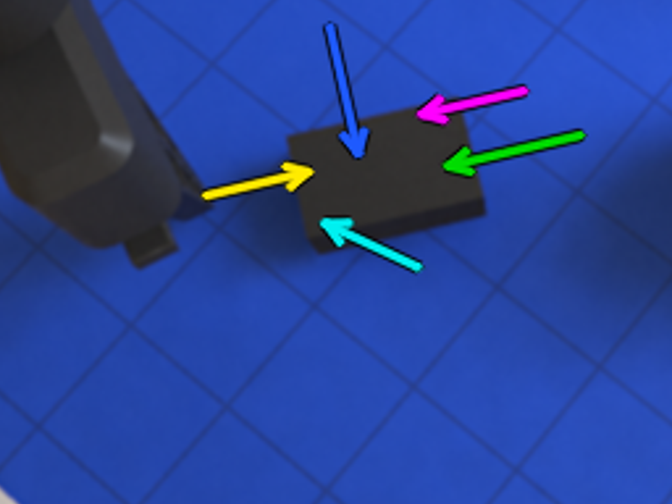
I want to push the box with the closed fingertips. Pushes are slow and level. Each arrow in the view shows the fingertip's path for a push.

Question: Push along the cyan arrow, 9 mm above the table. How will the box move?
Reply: It slides, and turns clockwise by about 25° (seen from above).
